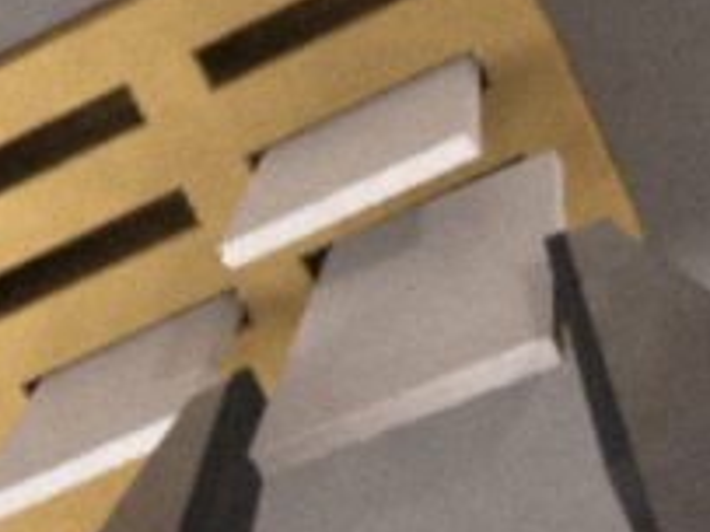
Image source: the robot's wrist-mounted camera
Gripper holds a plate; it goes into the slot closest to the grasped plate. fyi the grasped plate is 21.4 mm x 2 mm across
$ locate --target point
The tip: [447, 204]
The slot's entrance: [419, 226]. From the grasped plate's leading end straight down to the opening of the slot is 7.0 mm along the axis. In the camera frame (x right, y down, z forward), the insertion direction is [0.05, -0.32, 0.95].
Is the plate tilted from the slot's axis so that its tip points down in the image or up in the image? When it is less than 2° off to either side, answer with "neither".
neither
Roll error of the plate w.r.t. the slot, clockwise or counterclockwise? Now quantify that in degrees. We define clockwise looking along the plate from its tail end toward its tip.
clockwise, 1°
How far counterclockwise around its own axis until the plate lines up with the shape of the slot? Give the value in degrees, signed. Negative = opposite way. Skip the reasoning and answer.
1
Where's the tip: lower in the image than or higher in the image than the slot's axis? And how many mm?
higher, 4.0 mm
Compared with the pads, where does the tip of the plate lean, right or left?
right
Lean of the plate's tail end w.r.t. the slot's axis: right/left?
left
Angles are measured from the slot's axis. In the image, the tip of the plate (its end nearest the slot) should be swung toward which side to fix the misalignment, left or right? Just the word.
left
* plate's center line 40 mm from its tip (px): [413, 363]
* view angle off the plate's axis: 16°
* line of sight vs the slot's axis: 15°
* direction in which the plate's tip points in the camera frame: [0.09, -0.34, 0.94]
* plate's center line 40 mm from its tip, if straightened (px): [439, 352]
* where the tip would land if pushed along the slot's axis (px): [448, 185]
